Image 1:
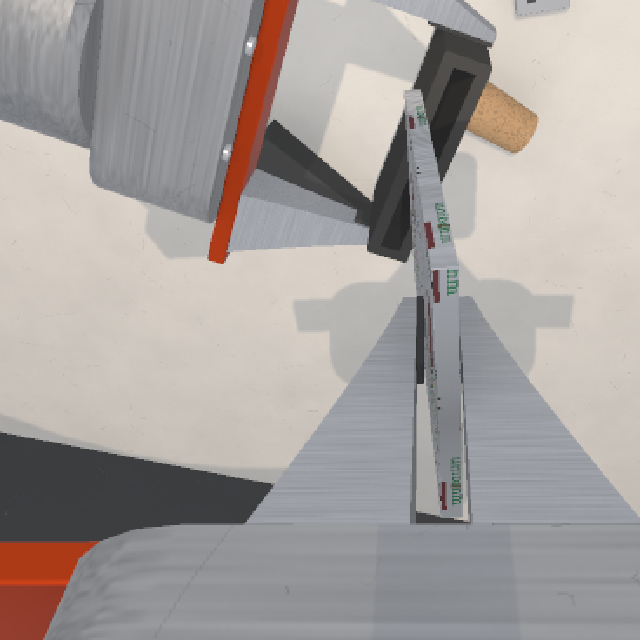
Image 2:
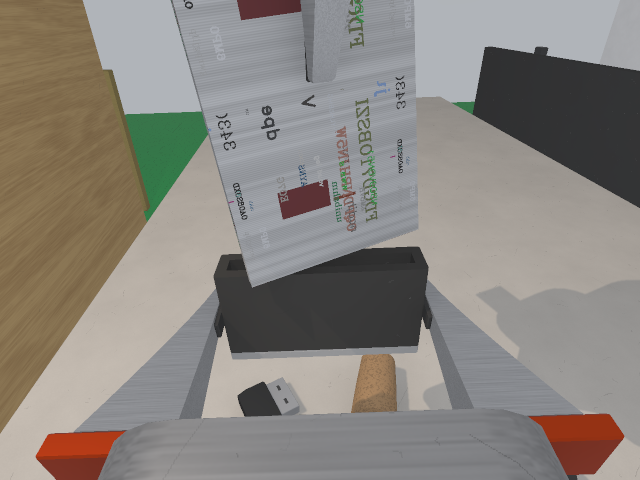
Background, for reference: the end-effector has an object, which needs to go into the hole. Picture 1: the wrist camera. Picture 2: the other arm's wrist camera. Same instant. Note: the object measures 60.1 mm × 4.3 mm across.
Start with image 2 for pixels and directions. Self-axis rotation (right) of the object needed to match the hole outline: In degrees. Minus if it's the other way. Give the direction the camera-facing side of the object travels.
-22
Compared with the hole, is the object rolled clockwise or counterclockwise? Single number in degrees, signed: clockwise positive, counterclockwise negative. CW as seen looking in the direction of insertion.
-22
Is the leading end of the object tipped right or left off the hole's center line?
right
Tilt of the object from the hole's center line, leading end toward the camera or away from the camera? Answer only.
toward
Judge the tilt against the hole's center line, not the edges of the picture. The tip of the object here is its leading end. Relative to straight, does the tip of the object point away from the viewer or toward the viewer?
toward
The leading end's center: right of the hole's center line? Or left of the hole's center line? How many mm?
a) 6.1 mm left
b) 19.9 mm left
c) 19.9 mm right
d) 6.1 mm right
d
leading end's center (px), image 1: (417, 189)
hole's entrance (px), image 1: (423, 167)
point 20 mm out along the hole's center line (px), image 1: (423, 206)
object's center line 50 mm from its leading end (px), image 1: (432, 293)
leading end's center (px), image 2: (338, 253)
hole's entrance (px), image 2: (320, 261)
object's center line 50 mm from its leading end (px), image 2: (316, 96)
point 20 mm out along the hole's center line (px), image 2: (317, 207)
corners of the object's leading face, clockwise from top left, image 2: (249, 280), (411, 225), (418, 229), (252, 287)
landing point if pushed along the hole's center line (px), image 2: (338, 260)
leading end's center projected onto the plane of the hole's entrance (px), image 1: (417, 185)
